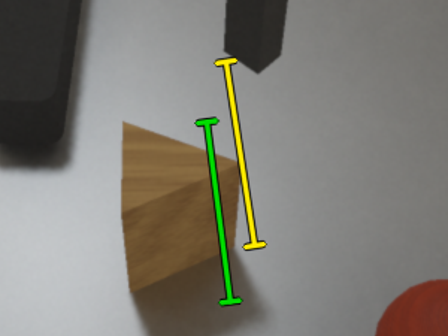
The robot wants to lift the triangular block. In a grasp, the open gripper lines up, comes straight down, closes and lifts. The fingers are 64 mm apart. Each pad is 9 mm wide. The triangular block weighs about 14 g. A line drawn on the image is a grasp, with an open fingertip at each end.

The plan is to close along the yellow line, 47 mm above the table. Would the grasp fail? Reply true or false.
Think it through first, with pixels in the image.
Open fingertips: [226, 61] and [254, 245]
Way in: clear.
Between the pads: nothing. They close 3 mm short of it.
Answer: true
